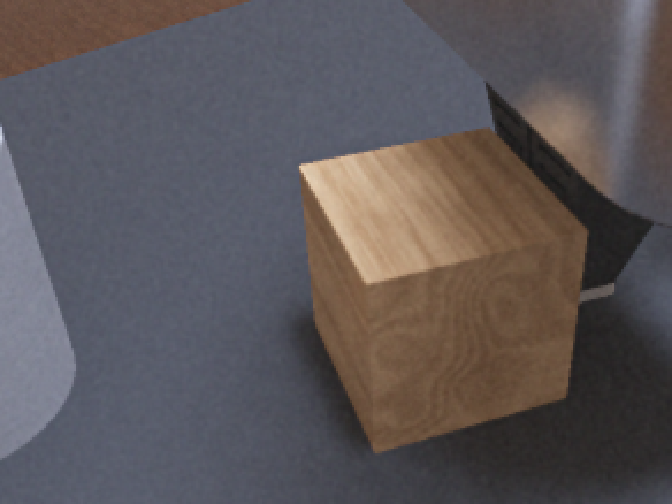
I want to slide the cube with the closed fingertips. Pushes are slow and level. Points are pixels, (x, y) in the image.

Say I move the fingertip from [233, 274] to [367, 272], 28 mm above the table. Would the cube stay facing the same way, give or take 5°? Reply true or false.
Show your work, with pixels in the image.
In the image, it goes mostly right.
The center of mass is at [434, 283]. Projected to the push's height, it's at [434, 271].
The push's line passes through the center of mass.
Pushing right, through the center of mass, slides it with almost no turn.
Answer: true
